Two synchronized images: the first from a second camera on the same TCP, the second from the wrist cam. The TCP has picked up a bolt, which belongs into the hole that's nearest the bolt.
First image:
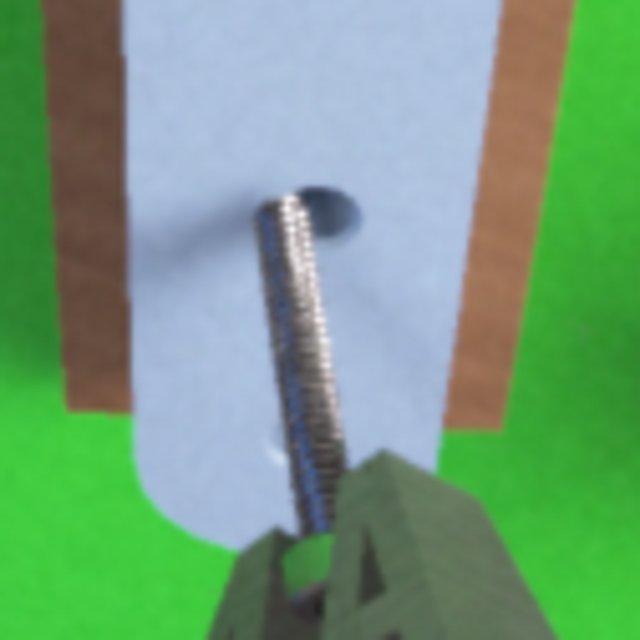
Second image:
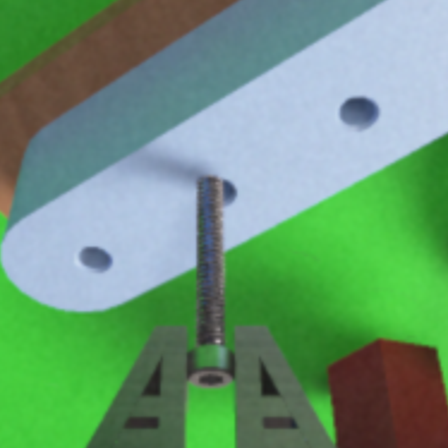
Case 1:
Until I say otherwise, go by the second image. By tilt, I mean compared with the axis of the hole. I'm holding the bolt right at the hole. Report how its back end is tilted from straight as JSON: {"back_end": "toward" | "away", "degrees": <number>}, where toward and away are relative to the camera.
{"back_end": "away", "degrees": 10}
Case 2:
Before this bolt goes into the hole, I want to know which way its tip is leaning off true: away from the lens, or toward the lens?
Toward the lens
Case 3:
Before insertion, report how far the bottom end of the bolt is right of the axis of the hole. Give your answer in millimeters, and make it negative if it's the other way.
-0.7
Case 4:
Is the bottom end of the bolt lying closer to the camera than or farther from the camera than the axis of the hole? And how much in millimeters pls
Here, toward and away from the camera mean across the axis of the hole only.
Closer, 2.1 mm
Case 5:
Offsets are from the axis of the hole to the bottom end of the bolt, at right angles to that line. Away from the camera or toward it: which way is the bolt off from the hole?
toward
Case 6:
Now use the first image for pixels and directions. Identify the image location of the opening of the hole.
(317, 219)
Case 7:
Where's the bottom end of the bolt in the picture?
(279, 212)
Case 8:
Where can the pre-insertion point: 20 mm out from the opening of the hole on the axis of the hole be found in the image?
(310, 508)
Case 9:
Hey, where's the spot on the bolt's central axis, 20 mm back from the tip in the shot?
(328, 528)
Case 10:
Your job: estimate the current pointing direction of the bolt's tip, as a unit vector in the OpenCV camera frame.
[-0.14, -0.67, 0.73]
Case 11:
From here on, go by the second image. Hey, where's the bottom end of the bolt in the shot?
(210, 181)
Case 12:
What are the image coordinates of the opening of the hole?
(215, 193)
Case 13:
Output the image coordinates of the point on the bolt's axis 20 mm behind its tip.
(210, 341)
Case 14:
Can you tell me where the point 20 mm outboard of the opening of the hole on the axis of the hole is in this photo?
(216, 331)
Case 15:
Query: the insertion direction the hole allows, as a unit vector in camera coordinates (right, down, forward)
[0.00, -0.59, 0.81]
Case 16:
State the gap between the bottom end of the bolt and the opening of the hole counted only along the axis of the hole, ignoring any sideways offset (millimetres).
0.4 mm
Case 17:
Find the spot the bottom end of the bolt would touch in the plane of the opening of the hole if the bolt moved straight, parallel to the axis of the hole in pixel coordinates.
(210, 179)
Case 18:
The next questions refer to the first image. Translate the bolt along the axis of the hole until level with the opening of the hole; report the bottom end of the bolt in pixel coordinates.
(279, 207)
